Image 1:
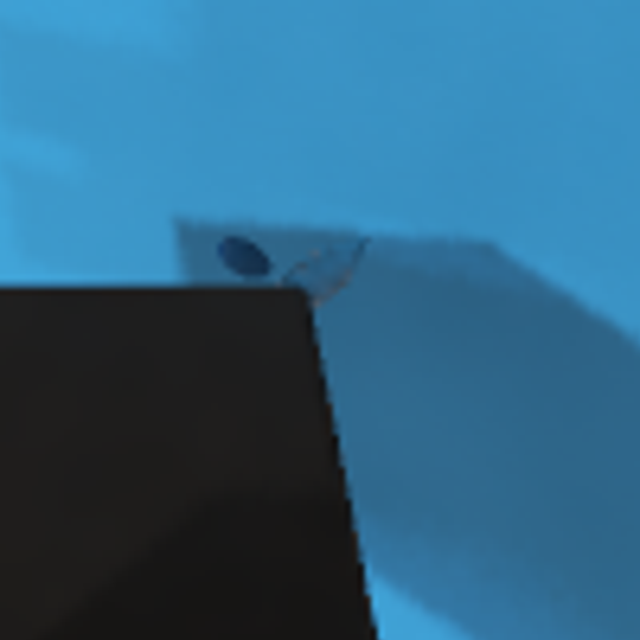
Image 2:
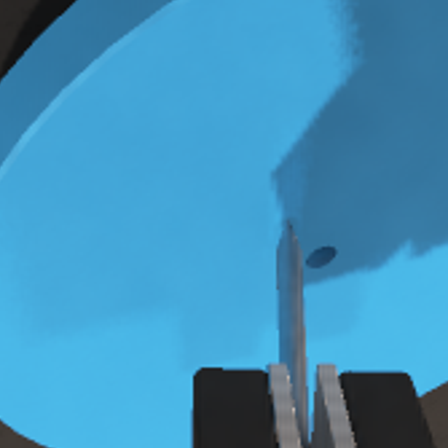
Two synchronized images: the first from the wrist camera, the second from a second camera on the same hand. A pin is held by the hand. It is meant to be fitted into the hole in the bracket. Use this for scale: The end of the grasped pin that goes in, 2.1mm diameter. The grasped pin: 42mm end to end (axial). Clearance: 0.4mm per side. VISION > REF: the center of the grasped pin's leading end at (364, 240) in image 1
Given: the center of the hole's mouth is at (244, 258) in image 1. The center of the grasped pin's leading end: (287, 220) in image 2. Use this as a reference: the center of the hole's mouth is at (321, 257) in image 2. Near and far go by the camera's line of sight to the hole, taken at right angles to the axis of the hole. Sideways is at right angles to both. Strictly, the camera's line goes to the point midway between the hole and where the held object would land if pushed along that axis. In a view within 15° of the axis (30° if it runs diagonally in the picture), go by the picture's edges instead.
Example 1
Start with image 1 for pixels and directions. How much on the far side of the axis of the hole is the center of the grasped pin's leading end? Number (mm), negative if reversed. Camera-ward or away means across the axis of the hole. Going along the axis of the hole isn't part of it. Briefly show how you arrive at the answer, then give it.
Image 1: leading end at (364, 240), hole at (244, 258)
Image 2: leading end at (287, 220), hole at (321, 257)
Let g be the gap along the axis, d the offset away from image 1's camera, and s the offset to the right in image 1
s ≈ 4.6 mm
In image 1 it looks -3.6 mm out along the axis: 0.81 g + 0.59 d - 0.01 s = -3.6
In image 2 it looks -1.0 mm across the axis (right is positive): 0.68 d + 0.73 s = -1.0
Solving: g = 0.3 mm, d = -6.4 mm
So: -6.4

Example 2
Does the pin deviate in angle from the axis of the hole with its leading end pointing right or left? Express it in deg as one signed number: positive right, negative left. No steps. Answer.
13

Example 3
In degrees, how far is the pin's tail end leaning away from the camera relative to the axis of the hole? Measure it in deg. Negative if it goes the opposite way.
-16
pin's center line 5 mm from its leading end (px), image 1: (312, 282)
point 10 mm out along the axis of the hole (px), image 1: (157, 405)
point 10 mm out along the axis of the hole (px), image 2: (369, 345)
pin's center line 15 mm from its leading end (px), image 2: (293, 378)
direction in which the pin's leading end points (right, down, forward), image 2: [0.03, -0.84, 0.54]
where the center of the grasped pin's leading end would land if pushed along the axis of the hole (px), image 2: (286, 218)
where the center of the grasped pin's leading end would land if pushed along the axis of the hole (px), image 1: (366, 237)
